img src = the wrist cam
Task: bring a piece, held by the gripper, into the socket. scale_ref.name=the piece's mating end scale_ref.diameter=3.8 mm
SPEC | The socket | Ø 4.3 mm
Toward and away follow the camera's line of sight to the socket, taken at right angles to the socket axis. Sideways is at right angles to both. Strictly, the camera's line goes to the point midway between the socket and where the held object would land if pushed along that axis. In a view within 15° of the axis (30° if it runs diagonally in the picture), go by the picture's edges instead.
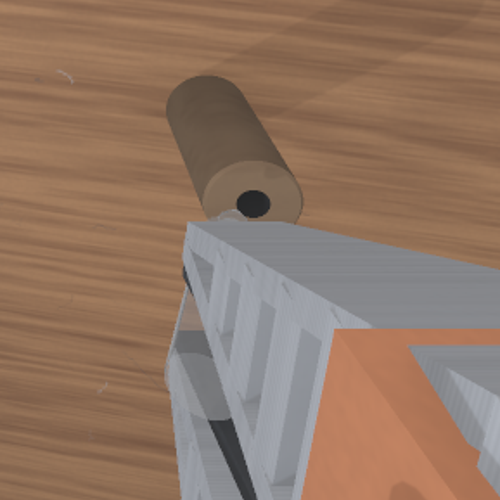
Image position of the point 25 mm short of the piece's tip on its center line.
[208, 353]
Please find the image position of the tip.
[235, 215]
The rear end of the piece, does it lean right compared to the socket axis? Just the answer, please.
no
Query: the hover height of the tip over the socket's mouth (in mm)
4.2 mm
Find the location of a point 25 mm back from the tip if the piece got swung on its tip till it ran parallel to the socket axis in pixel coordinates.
[313, 385]
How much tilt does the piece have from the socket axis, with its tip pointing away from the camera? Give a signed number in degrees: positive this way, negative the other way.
12
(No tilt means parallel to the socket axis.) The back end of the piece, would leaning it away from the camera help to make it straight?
Yes
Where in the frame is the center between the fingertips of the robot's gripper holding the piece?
[222, 300]
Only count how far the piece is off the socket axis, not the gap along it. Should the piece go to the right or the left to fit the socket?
It should go to the right.
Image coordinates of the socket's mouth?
[253, 204]
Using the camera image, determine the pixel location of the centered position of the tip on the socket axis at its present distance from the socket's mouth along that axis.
[264, 225]
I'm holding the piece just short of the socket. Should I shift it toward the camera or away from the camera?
I should shift it away from the camera.
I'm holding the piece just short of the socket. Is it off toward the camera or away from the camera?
It's off toward the camera.
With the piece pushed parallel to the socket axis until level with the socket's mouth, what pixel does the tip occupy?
[226, 195]
